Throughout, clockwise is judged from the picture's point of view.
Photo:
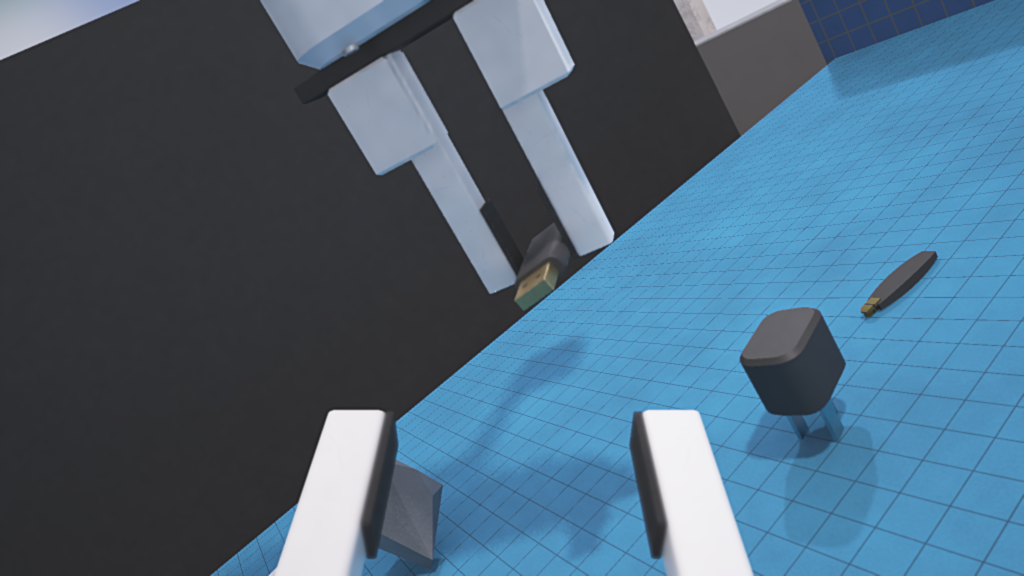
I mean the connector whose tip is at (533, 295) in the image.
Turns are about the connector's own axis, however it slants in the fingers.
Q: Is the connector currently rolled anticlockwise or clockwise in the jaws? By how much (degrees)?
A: Anticlockwise, 13°
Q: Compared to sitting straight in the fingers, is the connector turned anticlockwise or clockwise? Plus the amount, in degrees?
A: Anticlockwise, 13°
